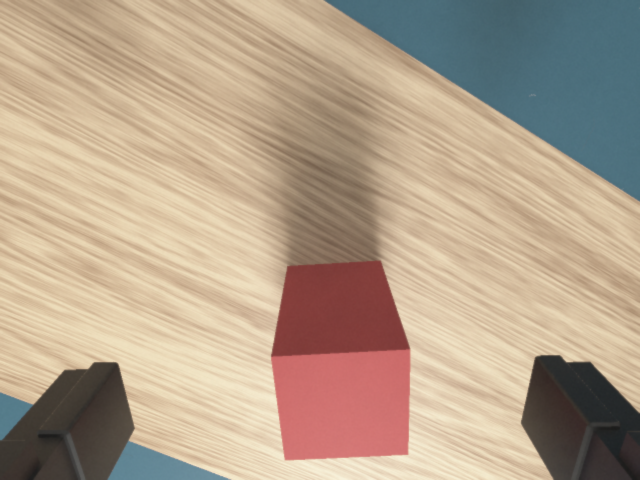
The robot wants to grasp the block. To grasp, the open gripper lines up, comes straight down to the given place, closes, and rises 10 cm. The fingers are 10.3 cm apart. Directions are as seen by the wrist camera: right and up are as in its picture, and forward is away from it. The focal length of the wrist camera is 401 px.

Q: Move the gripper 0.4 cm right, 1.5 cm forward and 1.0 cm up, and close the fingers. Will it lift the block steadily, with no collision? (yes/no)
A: yes
